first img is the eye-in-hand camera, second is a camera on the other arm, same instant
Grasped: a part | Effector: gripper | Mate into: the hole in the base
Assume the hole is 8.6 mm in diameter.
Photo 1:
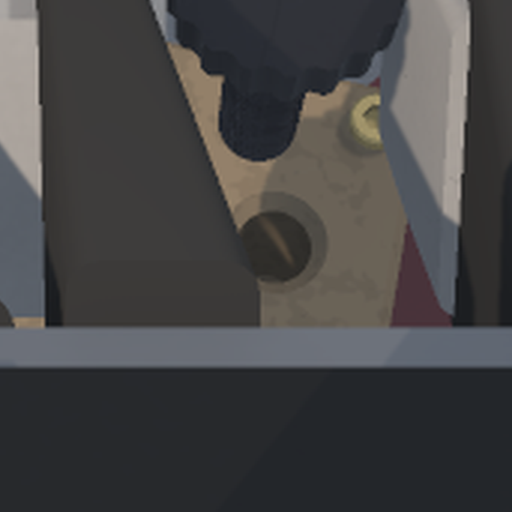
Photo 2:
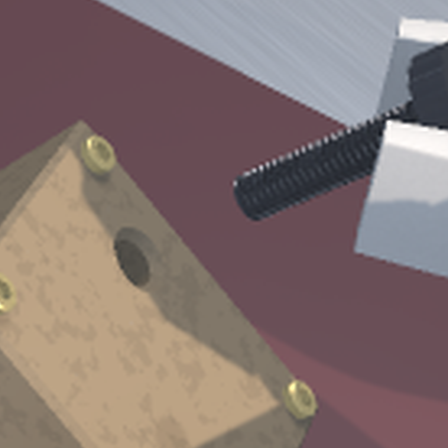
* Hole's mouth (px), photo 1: (274, 241)
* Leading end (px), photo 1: (257, 125)
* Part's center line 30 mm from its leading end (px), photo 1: (279, 4)
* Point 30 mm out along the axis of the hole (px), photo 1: (292, 128)
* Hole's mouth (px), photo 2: (139, 259)
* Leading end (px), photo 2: (247, 198)
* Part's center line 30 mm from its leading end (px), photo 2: (422, 124)
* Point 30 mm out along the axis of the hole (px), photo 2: (282, 183)
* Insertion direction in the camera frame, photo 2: [-0.59, 0.41, 0.70]
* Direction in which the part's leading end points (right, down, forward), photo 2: [-0.66, 0.35, 0.66]
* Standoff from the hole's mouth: 26 mm
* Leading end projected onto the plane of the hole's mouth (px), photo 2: (126, 263)
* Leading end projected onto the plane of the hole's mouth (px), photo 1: (246, 221)
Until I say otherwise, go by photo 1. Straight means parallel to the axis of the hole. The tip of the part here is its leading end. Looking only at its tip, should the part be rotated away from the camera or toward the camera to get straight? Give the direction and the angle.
Toward the camera, 6°
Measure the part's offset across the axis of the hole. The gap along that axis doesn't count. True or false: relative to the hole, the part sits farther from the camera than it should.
True
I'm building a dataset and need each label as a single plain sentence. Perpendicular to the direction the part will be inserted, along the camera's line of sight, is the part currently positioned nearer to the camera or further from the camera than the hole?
It is positioned further from the camera.
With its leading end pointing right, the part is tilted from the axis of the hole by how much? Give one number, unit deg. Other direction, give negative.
-1
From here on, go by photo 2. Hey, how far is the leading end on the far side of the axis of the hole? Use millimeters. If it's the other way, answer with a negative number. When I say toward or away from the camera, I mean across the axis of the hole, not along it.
-4
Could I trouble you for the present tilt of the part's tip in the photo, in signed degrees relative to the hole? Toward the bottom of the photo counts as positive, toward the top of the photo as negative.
-5°
